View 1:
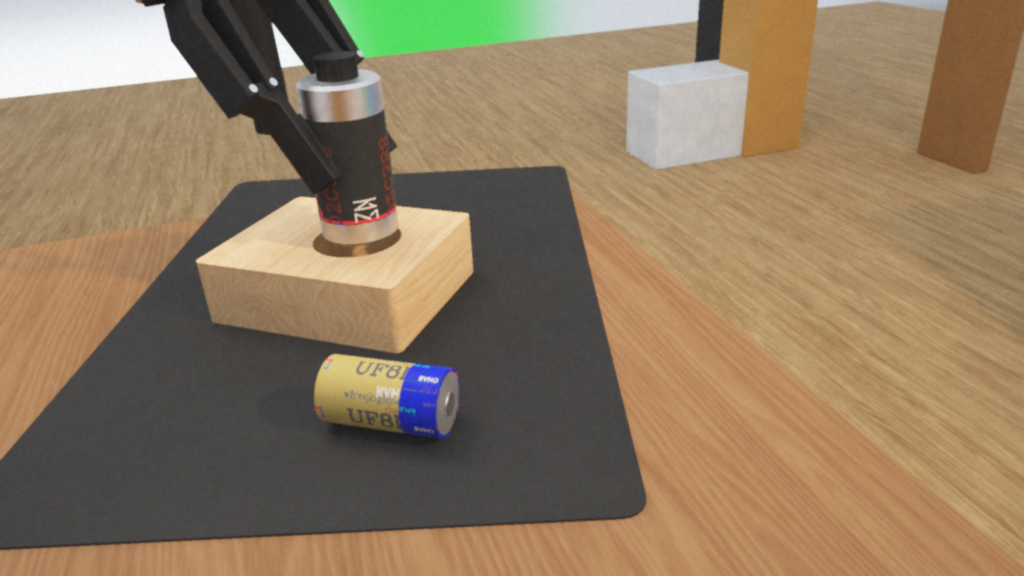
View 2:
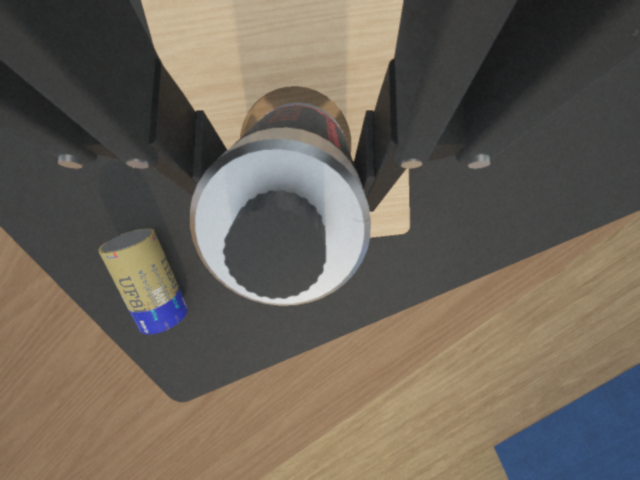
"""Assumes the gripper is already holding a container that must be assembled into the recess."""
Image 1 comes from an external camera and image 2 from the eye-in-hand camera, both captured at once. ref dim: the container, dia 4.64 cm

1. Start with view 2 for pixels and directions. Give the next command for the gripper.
It's lined up and straight, so guide it straight in.
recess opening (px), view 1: [357, 238]
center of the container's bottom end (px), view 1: [361, 231]
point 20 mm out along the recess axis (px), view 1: [352, 208]
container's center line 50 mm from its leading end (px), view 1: [349, 152]
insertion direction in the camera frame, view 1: [0.05, 0.88, 0.47]
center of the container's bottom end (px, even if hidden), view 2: [298, 153]
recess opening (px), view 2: [295, 146]
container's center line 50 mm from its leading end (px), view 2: [291, 183]
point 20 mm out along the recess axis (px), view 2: [293, 155]
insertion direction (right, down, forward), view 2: [0.00, -0.43, 0.90]
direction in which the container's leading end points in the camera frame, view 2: [0.00, -0.43, 0.90]
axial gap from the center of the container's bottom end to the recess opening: 4.5 mm
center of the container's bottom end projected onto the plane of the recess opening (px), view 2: [299, 151]
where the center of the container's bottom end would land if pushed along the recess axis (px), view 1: [362, 238]
